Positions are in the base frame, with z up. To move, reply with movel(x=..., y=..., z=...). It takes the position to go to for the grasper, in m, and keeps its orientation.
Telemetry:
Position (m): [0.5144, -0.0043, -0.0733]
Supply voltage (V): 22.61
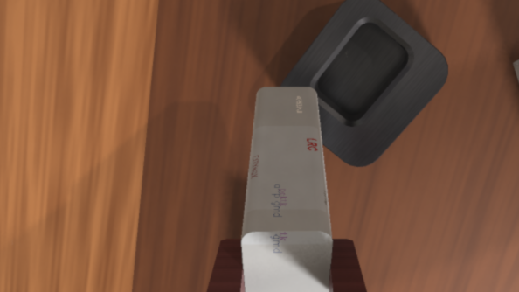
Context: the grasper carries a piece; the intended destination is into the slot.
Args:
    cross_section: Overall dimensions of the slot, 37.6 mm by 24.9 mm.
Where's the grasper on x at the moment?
0.5144
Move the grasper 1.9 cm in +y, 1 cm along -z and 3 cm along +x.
movel(x=0.5444, y=0.0147, z=-0.0833)
